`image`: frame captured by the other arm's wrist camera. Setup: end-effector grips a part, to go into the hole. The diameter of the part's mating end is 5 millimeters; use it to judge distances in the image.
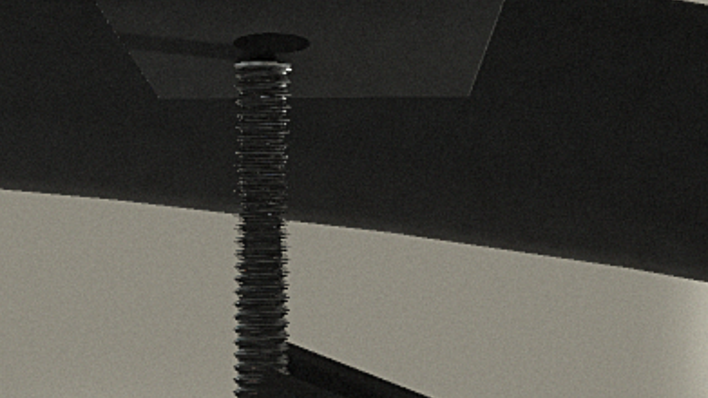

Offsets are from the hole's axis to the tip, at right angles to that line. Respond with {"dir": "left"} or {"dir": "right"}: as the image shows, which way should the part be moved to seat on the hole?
{"dir": "right"}
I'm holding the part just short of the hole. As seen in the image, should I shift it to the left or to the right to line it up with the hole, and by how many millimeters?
To the right, 1 mm
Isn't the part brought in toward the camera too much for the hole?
No
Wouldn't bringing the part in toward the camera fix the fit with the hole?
Yes
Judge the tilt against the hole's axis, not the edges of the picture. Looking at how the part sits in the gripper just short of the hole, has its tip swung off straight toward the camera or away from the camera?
Its tip has swung 10° toward the camera.
